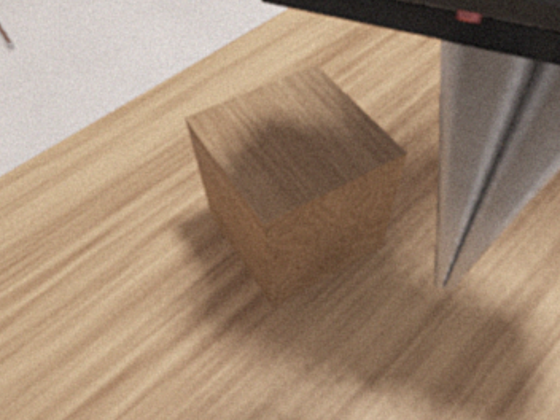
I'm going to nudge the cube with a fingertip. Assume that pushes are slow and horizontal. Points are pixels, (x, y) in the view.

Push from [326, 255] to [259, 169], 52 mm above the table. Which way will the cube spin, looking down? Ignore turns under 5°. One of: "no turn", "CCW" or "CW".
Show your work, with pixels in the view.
In the view, it goes mostly up.
The center of mass is at [294, 189]. Projected to the push's height, it's at [293, 153].
The push's line passes left of the center of mass.
Pushing up, left of the center of mass, turns it clockwise.
Answer: CW
